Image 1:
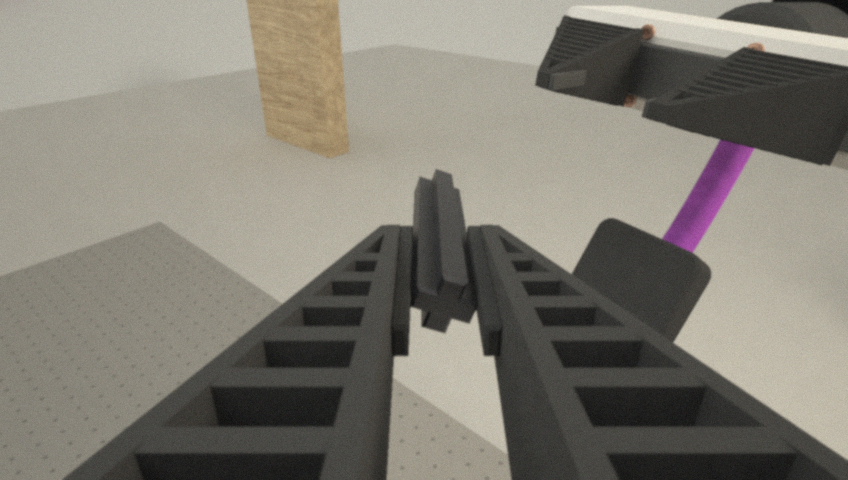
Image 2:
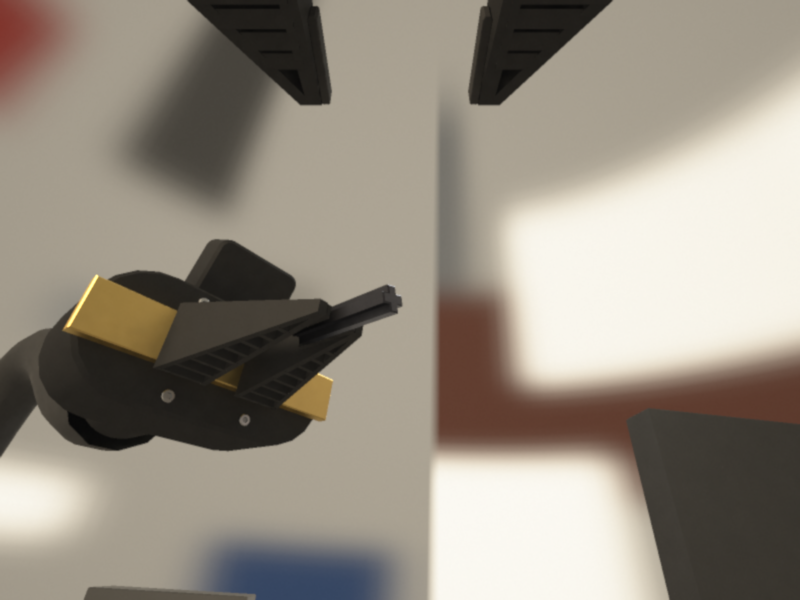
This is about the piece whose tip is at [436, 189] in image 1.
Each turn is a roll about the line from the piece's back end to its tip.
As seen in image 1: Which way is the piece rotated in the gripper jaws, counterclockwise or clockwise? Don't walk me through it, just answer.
clockwise
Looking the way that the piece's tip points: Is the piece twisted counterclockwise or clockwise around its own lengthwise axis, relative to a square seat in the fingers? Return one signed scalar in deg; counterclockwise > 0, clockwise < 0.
-18.9
